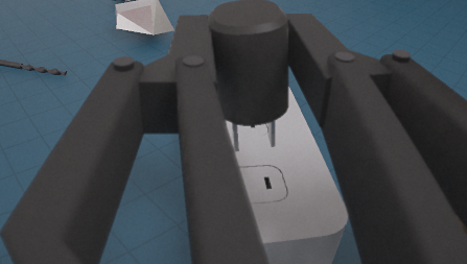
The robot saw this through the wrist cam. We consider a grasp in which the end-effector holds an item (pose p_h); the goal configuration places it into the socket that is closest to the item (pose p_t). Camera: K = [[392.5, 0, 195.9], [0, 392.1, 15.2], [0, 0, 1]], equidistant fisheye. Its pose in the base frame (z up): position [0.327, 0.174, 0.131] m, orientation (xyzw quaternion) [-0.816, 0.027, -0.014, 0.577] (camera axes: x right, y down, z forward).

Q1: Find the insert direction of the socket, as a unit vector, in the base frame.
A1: [0.00, 0.00, -1.00]
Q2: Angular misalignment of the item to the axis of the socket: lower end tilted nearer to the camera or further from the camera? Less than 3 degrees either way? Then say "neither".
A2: neither
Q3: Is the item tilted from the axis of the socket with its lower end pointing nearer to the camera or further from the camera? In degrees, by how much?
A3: Further, 1 degree
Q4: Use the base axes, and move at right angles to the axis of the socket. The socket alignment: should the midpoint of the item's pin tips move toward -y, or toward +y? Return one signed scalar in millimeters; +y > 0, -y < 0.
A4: -1.4
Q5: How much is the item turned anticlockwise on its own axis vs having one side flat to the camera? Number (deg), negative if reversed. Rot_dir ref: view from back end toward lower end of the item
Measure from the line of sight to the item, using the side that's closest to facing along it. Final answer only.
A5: 6
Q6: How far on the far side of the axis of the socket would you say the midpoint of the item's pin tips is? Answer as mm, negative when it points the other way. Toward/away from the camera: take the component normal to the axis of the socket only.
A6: 1.3
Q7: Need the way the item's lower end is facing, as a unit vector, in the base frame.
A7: [0.10, 0.00, -0.99]
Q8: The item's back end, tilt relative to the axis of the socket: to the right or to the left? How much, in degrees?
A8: Left, 6 degrees
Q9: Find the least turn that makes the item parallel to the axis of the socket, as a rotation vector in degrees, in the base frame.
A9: [0, 6, 0]
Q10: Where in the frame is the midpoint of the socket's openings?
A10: [251, 184]
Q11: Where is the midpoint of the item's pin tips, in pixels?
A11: [254, 144]
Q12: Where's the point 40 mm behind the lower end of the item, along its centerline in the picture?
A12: [248, 41]
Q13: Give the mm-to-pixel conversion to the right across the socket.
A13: 2.7
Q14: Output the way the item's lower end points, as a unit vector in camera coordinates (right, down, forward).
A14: [0.11, 0.94, 0.34]
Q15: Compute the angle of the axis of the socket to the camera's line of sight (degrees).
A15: 46 degrees
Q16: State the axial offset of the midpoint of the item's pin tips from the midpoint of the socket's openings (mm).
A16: 18.4 mm
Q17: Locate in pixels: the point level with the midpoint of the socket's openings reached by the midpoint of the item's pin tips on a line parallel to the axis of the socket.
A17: [250, 181]
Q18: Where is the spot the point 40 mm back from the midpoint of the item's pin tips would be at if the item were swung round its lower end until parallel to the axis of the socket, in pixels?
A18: [261, 40]
